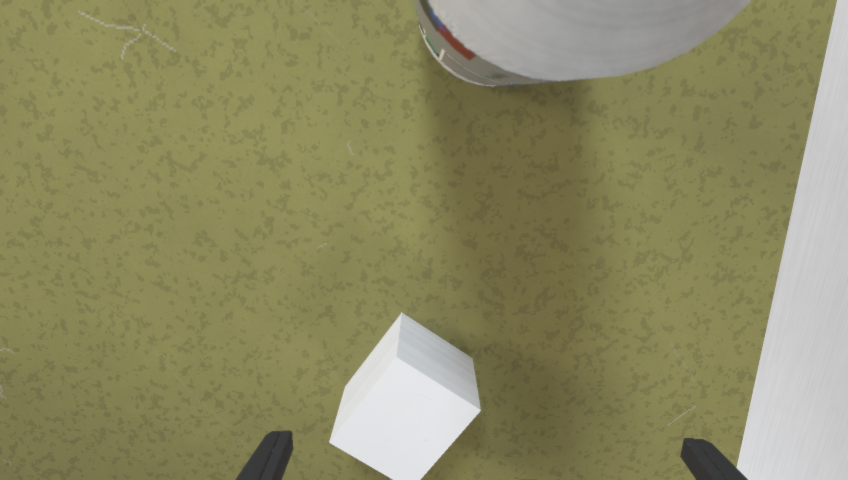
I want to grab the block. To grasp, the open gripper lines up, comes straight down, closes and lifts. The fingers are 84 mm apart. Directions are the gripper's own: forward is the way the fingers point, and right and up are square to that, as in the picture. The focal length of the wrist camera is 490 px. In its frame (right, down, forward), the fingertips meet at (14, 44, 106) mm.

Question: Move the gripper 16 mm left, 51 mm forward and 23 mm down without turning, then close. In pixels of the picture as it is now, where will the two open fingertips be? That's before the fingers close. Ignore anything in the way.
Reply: (289, 392) and (544, 397)

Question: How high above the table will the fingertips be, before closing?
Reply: 8 mm

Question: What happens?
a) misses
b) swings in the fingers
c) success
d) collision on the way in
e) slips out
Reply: c
